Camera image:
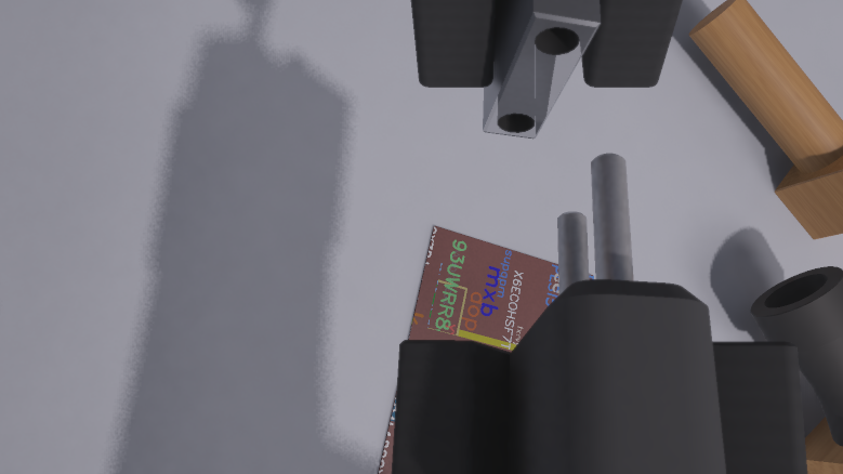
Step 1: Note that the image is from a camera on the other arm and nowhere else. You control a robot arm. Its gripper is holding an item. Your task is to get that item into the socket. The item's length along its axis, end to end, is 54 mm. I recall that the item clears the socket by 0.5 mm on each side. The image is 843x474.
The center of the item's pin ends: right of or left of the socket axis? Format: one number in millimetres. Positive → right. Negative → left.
6.8

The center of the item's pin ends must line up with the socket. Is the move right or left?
left

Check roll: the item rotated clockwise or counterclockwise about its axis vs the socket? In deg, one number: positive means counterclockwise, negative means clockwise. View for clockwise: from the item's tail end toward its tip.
5

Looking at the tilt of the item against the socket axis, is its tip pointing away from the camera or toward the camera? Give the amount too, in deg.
2 degrees toward

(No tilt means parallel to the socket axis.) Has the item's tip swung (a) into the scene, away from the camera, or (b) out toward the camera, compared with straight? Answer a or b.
b

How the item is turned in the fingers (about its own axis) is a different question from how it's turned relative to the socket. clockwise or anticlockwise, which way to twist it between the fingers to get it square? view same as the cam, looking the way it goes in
anticlockwise

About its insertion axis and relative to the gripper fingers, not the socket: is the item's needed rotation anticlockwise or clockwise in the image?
anticlockwise

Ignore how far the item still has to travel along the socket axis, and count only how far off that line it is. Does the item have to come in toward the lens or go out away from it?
in

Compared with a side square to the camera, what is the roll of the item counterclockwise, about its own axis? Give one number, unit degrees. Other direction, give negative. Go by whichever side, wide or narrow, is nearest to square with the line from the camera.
-16

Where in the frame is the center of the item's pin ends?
(588, 189)

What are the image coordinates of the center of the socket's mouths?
(534, 86)

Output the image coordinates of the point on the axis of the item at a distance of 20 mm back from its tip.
(594, 333)

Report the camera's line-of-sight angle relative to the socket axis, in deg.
56

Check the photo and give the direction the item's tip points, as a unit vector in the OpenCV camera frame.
[0.02, -0.92, 0.40]

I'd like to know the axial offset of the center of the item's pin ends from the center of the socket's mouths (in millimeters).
9.0

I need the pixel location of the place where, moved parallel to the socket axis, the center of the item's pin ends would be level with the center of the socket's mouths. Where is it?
(586, 133)
